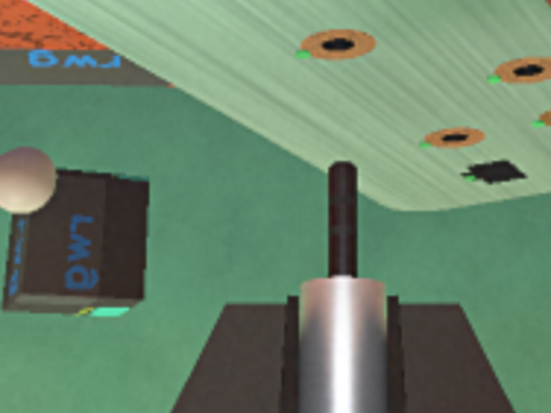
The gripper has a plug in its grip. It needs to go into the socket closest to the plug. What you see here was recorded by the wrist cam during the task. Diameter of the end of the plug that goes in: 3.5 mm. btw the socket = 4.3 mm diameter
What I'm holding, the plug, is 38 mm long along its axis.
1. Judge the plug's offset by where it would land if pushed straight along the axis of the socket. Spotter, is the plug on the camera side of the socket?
No
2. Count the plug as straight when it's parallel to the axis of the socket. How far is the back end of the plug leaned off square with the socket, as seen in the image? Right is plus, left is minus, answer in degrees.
-3°
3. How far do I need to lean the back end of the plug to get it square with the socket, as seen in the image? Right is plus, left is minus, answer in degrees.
3°
